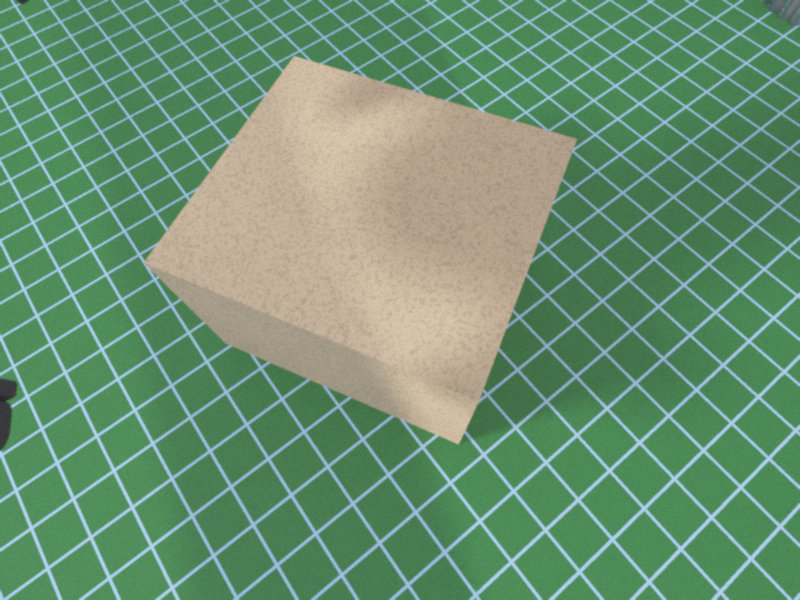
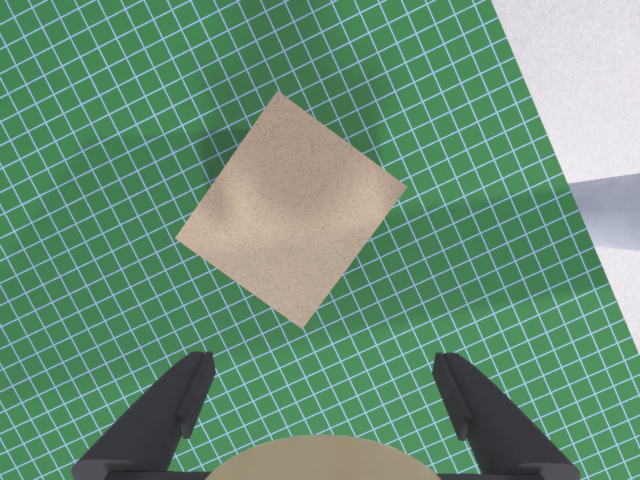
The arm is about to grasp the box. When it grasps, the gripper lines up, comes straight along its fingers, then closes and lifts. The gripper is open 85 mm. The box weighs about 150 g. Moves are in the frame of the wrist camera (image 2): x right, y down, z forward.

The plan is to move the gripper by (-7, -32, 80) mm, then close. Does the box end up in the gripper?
No

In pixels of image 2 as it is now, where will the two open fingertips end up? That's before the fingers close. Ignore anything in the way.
(245, 263) and (376, 263)

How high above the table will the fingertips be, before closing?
42 mm

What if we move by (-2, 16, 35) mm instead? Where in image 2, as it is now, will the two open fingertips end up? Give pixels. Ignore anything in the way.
(234, 366) and (404, 367)

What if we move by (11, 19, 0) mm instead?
(242, 411) and (461, 412)

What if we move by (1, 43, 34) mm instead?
(239, 421) and (410, 422)

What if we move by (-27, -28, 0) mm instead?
(146, 289) and (364, 289)
